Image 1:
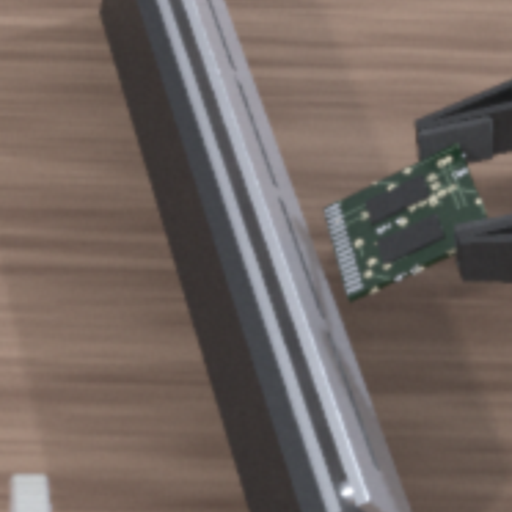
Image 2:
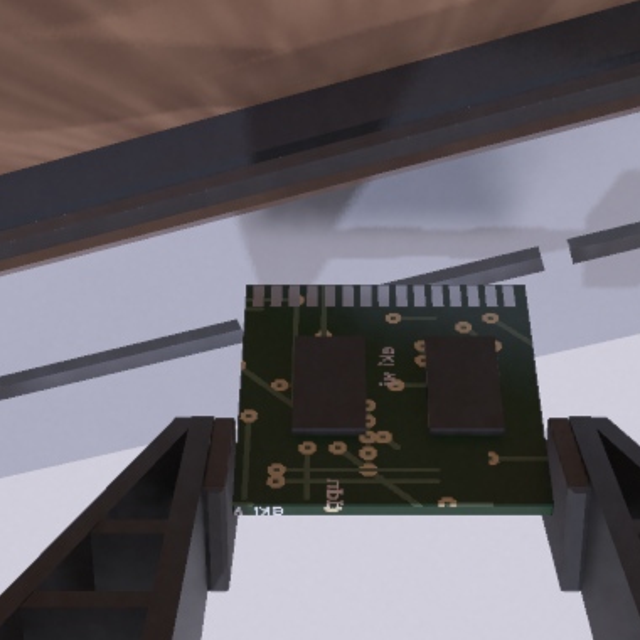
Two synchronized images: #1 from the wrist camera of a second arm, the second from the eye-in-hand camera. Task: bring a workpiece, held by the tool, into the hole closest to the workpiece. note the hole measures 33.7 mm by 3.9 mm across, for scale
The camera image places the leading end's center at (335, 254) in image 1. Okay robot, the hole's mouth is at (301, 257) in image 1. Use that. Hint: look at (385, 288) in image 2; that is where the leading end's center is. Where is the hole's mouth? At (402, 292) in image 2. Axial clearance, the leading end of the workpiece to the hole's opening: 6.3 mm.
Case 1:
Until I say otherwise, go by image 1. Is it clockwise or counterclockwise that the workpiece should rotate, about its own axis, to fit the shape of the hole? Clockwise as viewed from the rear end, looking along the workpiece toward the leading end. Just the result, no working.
counterclockwise
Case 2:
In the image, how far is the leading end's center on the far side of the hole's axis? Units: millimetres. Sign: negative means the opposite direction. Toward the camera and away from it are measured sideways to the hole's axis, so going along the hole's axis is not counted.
6
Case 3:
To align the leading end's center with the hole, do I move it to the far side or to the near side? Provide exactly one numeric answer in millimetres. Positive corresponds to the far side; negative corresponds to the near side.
-6
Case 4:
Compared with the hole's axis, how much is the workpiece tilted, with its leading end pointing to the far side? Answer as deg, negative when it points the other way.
0
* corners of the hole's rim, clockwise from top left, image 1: (276, 194), (283, 201), (326, 322), (320, 315)
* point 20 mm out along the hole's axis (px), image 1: (382, 217)
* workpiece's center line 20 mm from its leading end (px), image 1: (417, 215)
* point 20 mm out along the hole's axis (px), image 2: (407, 410)
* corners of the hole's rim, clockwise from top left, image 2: (262, 312), (538, 246), (545, 270), (273, 335)
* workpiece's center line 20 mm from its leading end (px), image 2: (389, 413)
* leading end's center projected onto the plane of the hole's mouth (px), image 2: (384, 253)
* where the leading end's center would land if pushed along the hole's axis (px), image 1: (310, 266)
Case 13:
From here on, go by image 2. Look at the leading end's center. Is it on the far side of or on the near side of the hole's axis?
near side
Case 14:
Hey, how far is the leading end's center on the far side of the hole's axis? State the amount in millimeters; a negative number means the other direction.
-6
